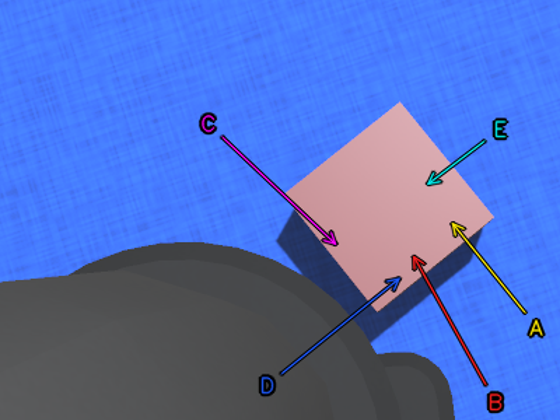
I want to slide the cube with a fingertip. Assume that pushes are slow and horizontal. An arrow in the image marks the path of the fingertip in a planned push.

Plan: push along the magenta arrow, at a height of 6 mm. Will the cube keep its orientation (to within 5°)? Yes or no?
No
